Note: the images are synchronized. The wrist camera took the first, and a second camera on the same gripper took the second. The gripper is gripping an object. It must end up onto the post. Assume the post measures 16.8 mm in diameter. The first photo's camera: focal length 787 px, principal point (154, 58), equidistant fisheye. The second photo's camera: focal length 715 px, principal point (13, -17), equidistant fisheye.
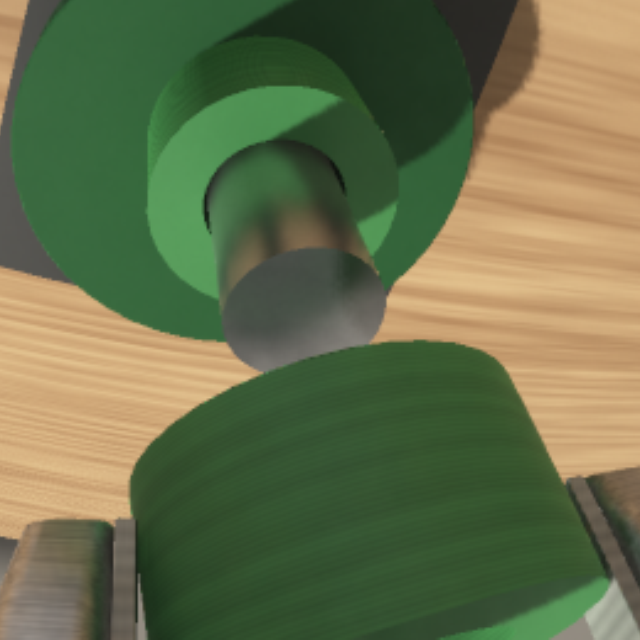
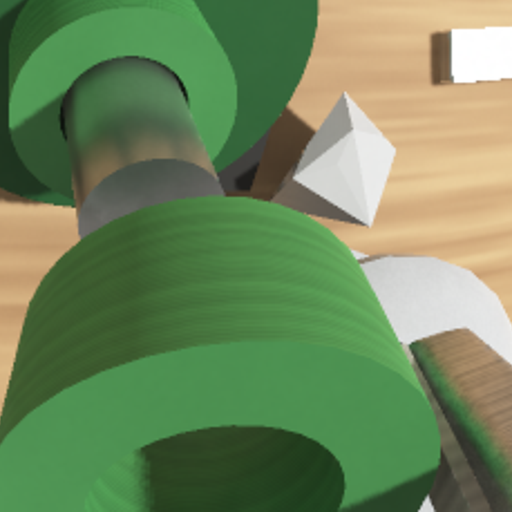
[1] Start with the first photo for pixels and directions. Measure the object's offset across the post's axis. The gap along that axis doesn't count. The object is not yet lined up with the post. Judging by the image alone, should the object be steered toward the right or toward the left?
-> Toward the right
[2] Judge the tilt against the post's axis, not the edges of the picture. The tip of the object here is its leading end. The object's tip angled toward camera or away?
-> toward
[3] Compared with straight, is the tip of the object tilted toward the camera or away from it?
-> The tip is tilted 13° toward the camera.
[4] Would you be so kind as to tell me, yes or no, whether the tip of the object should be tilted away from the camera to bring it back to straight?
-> Yes
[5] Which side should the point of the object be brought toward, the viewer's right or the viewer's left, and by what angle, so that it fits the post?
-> The viewer's right, 3°
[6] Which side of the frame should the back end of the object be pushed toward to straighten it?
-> Left
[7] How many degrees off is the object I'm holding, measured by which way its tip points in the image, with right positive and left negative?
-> -3°
